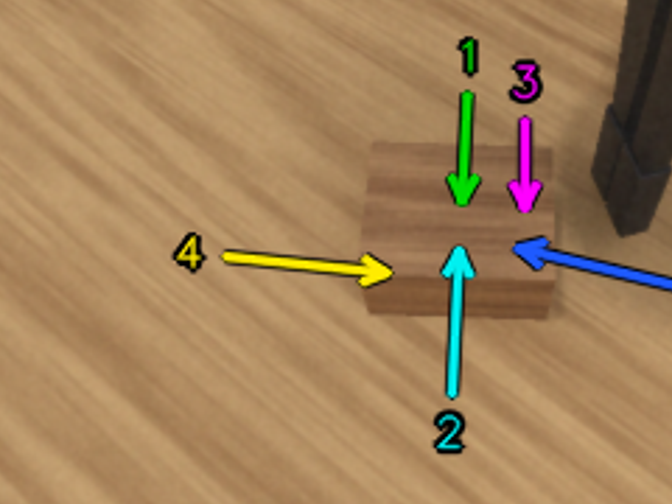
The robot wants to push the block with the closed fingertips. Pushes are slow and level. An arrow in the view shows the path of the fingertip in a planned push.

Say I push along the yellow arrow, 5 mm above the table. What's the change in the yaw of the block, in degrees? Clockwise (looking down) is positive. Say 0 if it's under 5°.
-15
